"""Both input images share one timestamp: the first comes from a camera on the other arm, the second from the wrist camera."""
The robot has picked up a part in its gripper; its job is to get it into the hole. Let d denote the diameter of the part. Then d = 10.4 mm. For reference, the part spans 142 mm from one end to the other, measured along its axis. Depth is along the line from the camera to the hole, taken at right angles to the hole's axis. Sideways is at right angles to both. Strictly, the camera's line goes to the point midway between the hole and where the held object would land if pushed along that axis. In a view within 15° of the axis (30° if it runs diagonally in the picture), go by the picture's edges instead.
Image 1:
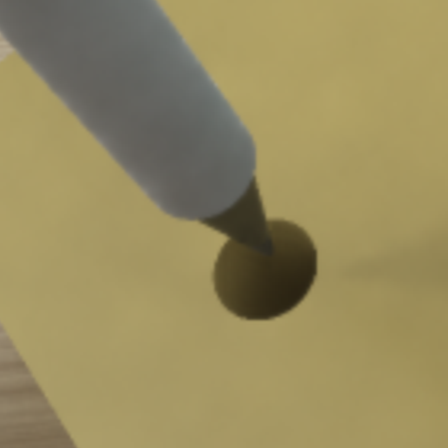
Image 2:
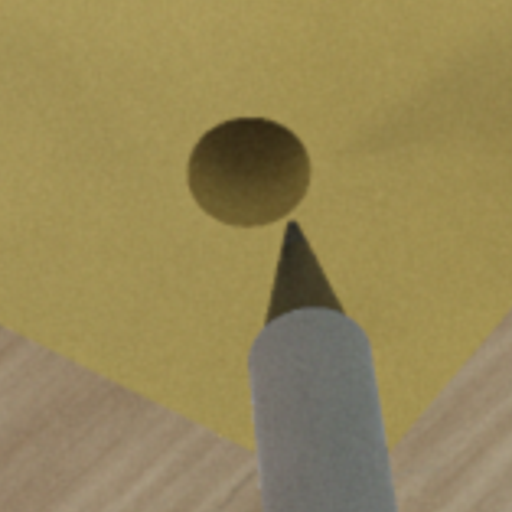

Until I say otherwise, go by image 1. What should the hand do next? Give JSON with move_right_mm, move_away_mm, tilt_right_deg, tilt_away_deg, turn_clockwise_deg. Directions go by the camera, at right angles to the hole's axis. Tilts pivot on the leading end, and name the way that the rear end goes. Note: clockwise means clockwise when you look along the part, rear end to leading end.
{"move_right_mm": -1.5, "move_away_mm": 3.7, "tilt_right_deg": -1, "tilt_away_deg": 3, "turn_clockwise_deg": 0}
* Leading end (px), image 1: (269, 251)
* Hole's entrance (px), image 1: (264, 268)
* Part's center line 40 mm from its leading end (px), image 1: (116, 60)
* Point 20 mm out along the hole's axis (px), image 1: (193, 186)
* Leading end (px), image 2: (292, 224)
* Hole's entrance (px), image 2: (248, 173)
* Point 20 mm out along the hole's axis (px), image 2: (250, 293)
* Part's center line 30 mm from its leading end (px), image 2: (318, 428)
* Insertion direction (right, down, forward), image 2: [0.03, -0.71, 0.71]
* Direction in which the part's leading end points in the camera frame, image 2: [-0.02, -0.72, 0.69]
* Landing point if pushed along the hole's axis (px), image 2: (290, 178)
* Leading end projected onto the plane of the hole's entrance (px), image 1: (295, 282)
